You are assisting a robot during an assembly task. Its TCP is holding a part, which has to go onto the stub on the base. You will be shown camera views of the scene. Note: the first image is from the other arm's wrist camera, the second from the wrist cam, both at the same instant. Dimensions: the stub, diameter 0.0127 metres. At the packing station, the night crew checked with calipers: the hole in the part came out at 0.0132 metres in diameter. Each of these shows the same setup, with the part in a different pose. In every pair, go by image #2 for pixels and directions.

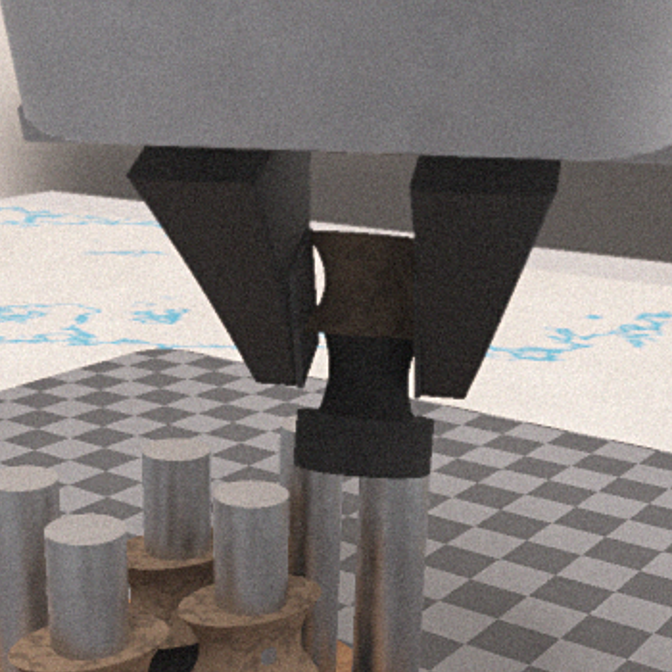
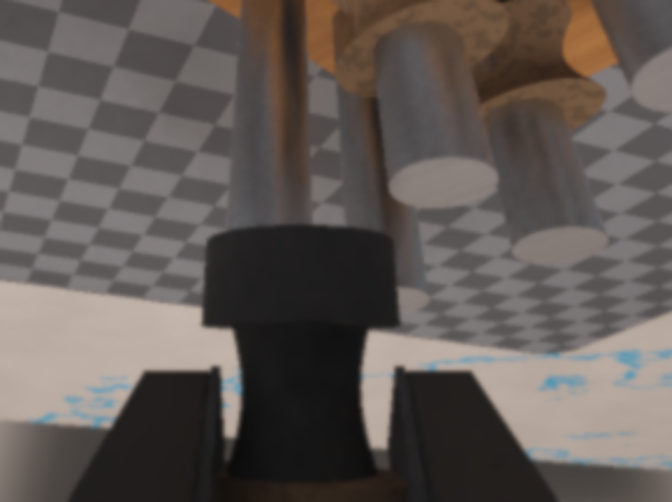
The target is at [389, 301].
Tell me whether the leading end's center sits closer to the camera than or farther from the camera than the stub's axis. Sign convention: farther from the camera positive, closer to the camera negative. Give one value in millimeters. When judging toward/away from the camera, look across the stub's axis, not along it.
-32
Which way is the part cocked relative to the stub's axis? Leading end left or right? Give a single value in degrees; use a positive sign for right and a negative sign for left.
+1
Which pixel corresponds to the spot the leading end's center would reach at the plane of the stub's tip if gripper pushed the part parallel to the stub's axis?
[299, 218]
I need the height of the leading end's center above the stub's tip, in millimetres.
3 mm

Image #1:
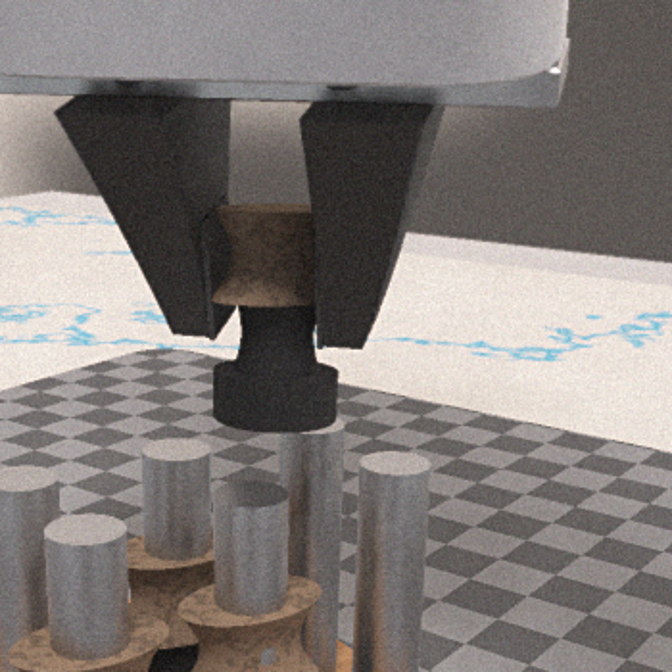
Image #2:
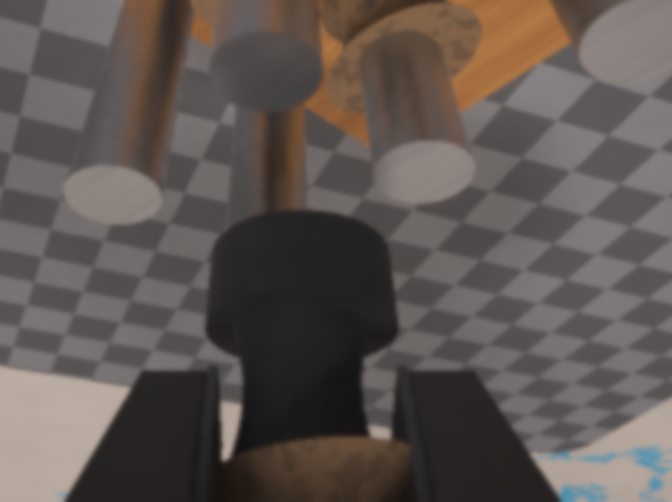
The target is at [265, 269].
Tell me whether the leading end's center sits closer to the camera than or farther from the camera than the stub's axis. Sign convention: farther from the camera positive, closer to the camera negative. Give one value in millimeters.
-11
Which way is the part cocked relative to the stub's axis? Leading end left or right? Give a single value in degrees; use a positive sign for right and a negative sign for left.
0
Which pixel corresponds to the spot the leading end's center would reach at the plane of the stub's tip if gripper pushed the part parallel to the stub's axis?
[299, 226]
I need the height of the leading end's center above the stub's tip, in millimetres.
4 mm

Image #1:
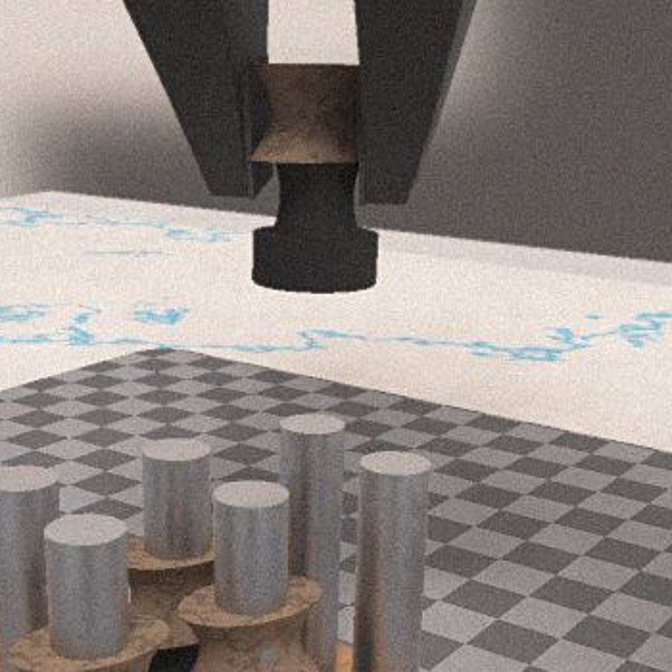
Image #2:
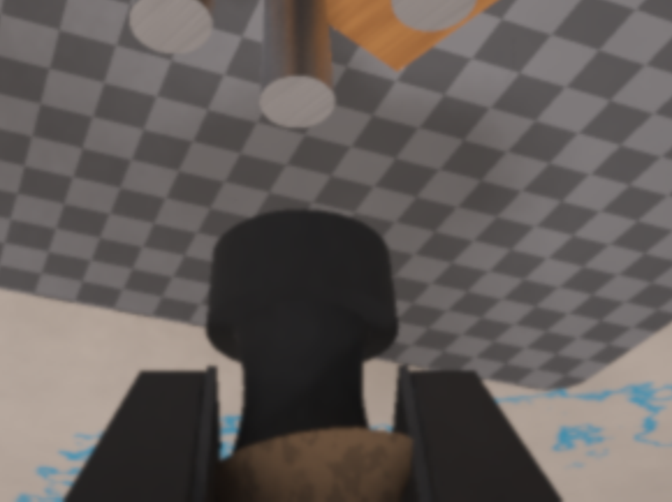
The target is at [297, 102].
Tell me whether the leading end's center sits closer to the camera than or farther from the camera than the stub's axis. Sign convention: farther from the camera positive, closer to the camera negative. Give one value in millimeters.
-2
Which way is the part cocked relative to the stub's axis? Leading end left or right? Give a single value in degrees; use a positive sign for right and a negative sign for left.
0
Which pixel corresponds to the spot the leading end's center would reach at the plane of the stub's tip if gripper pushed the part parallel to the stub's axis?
[297, 96]
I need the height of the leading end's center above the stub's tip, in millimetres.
28 mm

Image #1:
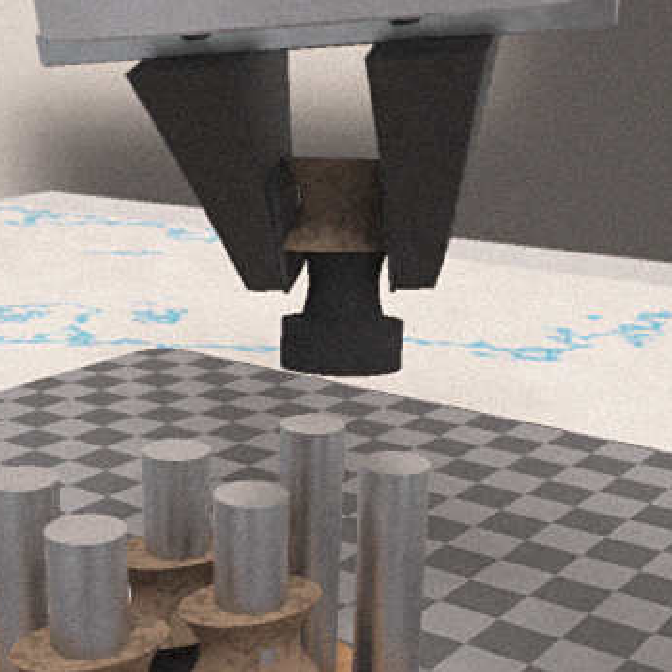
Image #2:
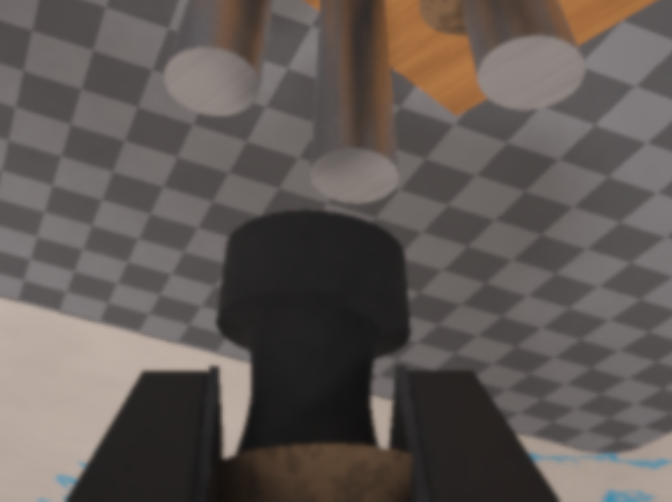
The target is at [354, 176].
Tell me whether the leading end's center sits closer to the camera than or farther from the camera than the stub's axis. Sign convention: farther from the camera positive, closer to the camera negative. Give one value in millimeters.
0
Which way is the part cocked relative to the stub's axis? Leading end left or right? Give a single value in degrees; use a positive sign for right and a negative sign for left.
-1
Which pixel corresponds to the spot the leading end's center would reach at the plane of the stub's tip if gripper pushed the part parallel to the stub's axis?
[317, 175]
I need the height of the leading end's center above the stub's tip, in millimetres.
12 mm

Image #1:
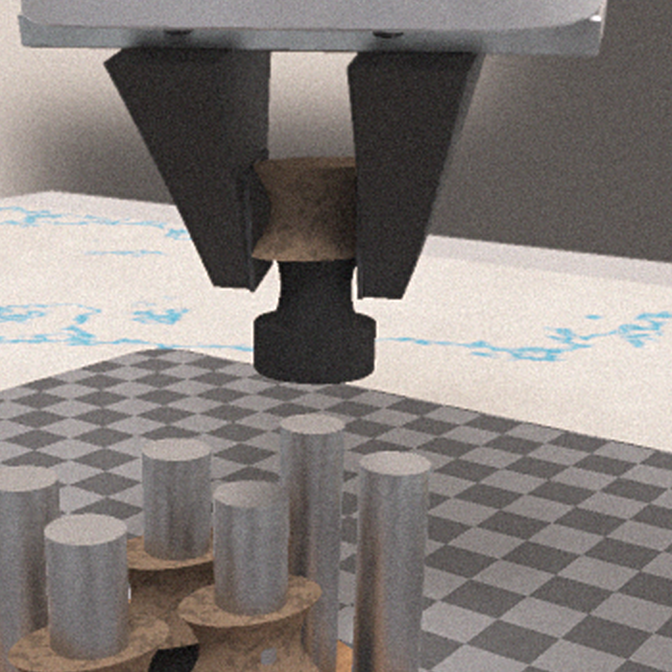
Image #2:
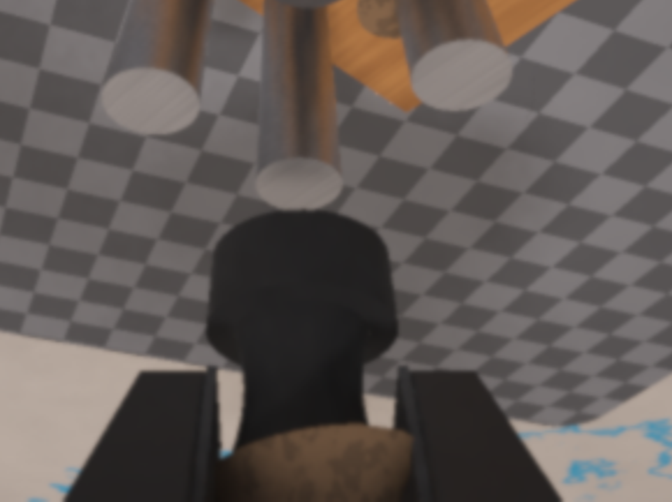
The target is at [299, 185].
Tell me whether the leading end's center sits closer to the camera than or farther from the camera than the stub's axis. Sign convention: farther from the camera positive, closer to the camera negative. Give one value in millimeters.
0
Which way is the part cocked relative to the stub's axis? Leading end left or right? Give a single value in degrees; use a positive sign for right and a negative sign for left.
0
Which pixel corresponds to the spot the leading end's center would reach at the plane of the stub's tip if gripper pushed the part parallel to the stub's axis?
[299, 185]
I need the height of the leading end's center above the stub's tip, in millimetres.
11 mm

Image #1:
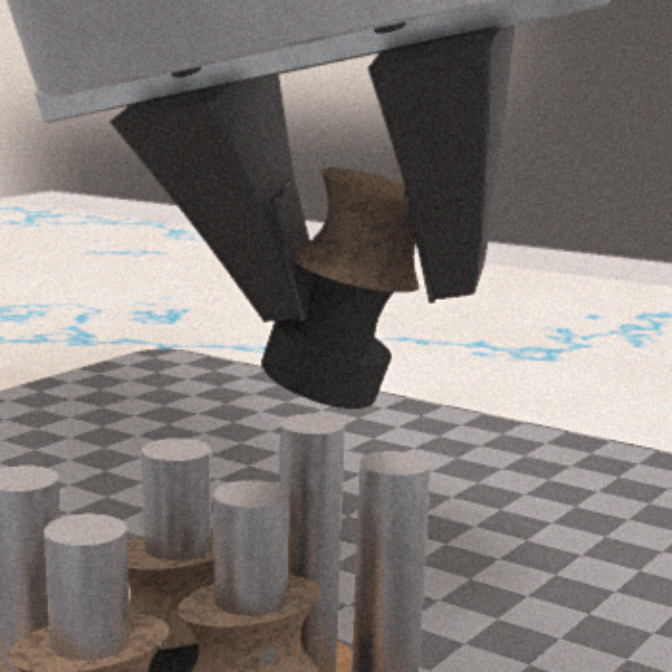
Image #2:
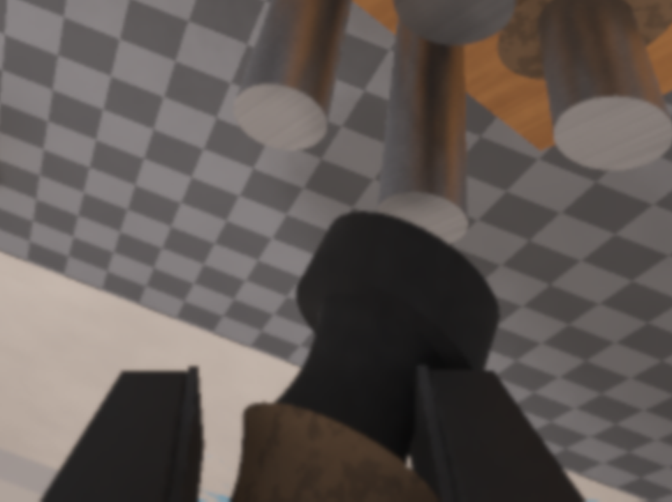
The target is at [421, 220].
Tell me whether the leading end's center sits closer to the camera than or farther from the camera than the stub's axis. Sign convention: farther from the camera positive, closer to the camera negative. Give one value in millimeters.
-2
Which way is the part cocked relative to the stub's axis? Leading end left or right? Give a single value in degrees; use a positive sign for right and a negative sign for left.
+18
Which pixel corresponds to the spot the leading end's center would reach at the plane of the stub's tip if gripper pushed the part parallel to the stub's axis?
[412, 211]
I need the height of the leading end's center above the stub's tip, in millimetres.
9 mm
